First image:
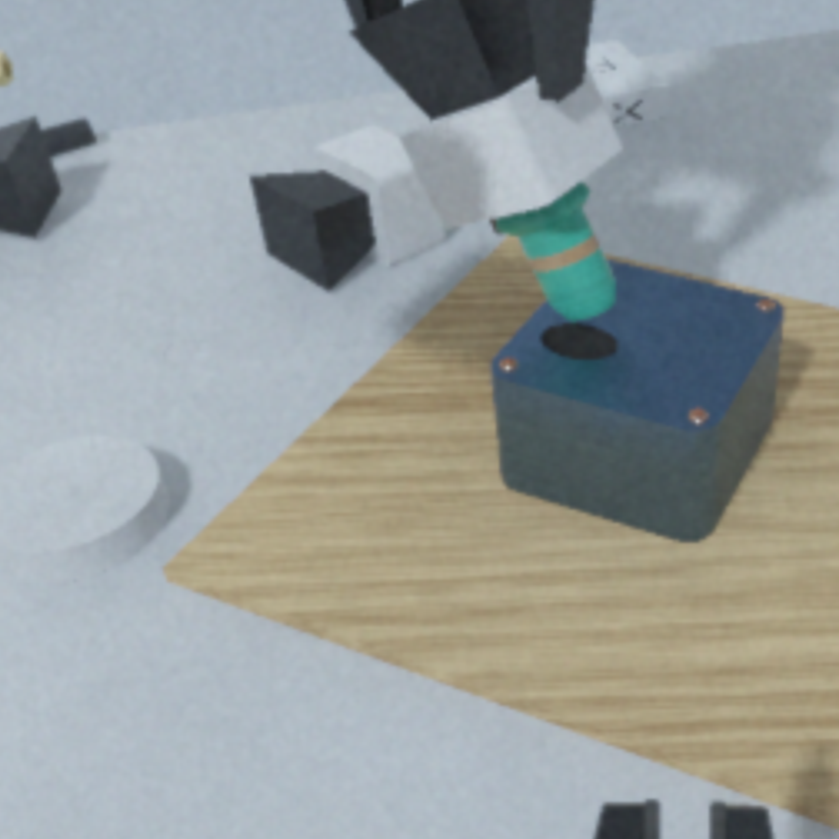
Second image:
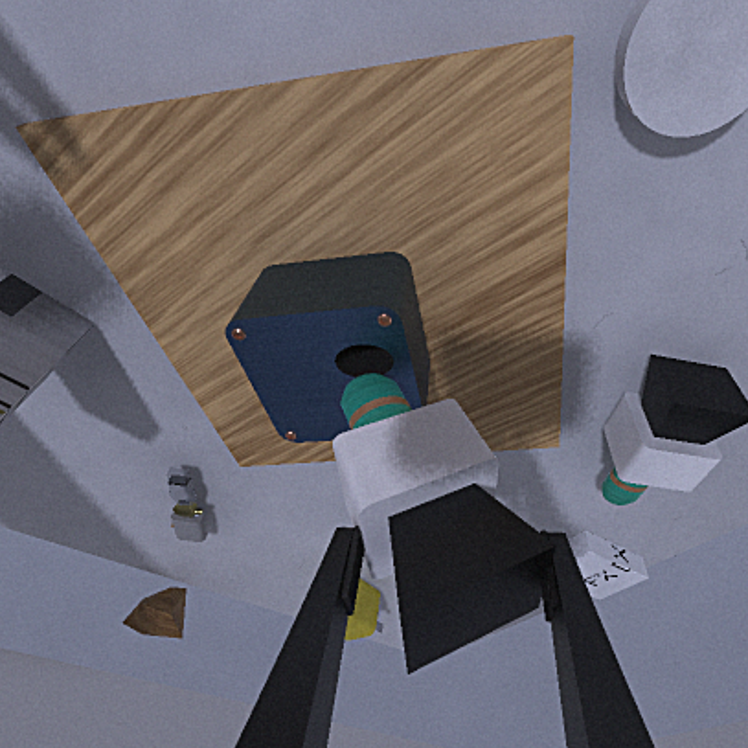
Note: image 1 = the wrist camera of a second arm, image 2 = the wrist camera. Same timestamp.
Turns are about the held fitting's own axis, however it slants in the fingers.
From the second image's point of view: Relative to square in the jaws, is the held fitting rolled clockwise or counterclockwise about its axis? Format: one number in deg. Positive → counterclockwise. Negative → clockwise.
-0.5
